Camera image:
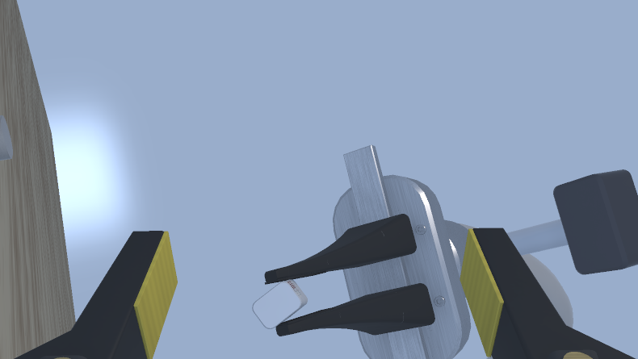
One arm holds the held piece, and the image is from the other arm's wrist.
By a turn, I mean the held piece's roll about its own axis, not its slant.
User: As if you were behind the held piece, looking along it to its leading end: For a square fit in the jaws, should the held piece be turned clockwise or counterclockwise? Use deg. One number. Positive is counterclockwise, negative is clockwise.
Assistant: 24.6
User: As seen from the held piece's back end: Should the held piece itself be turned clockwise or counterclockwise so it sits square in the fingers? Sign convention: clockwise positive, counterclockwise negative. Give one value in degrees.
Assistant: -24.6
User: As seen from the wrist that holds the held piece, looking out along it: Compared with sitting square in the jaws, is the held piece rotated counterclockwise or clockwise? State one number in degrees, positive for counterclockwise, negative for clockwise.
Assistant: -24.6
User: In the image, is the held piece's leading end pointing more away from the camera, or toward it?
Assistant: toward
